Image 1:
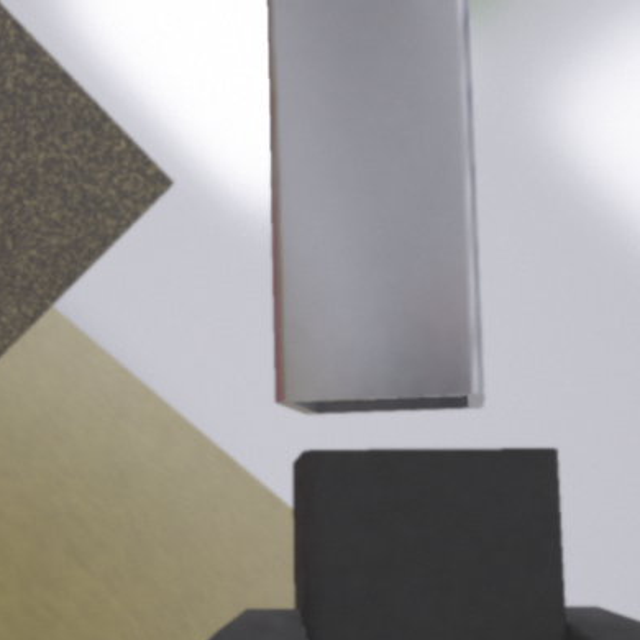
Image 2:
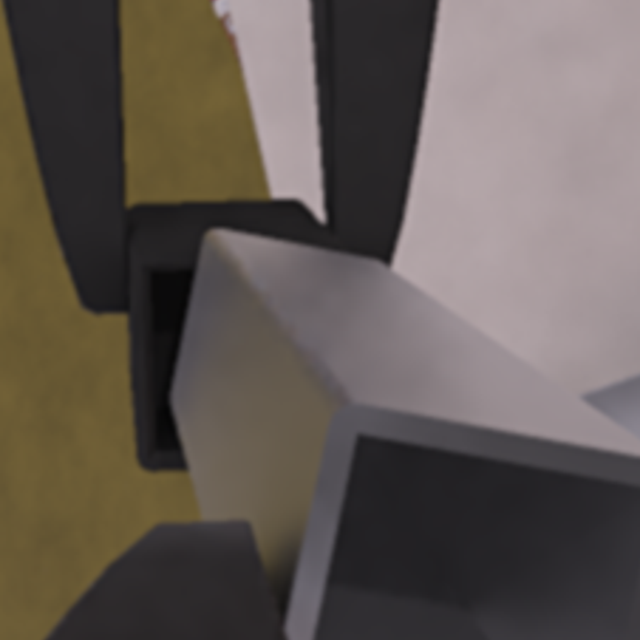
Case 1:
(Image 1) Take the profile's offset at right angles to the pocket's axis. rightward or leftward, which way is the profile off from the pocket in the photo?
leftward
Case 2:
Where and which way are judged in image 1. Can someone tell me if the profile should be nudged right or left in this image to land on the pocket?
It should be nudged right.
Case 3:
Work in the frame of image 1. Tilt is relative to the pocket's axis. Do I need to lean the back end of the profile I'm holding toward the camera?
No.
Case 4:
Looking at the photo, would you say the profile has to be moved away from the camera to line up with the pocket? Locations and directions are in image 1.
Yes
